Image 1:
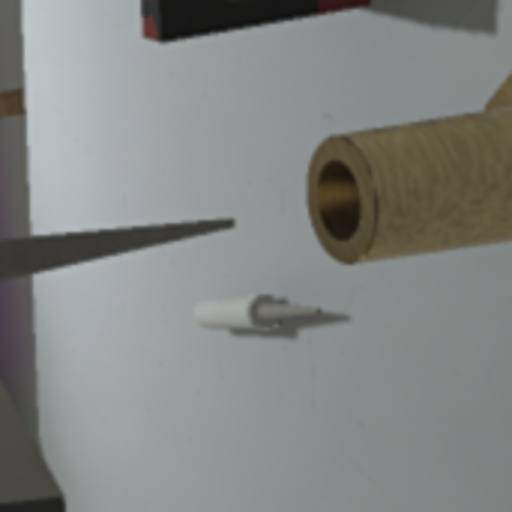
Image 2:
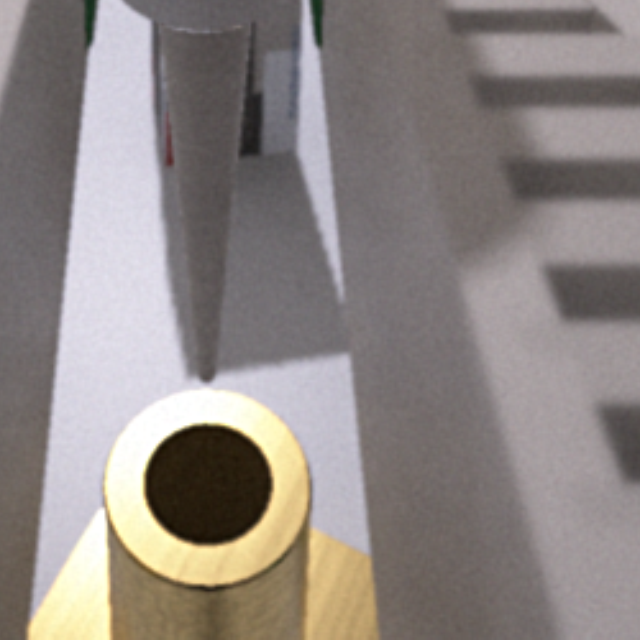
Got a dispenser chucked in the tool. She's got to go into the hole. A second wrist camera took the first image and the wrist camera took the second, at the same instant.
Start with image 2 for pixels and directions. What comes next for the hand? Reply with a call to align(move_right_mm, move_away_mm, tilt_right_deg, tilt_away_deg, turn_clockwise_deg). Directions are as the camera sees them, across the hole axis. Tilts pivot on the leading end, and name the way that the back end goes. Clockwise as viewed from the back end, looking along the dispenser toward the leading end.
align(0.1, 1.8, 0, 0, 0)
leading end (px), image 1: (233, 222)
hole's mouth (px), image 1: (337, 200)
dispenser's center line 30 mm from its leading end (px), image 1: (64, 249)
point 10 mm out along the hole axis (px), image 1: (279, 209)
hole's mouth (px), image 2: (207, 481)
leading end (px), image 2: (206, 376)
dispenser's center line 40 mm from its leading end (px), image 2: (205, 69)
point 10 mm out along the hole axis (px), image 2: (207, 418)
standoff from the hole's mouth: 18.7 mm
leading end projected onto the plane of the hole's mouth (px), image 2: (206, 496)
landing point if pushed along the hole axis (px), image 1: (342, 206)
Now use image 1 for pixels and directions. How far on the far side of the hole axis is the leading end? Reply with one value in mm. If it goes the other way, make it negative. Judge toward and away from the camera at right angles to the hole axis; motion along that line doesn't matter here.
-1.5
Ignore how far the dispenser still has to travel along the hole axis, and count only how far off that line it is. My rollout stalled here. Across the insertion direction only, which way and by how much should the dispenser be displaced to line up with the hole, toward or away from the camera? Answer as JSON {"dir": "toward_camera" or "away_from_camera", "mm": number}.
{"dir": "away_from_camera", "mm": 1.5}
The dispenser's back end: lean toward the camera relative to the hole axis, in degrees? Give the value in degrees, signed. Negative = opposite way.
0
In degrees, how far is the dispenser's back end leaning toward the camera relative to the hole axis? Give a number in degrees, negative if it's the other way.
0
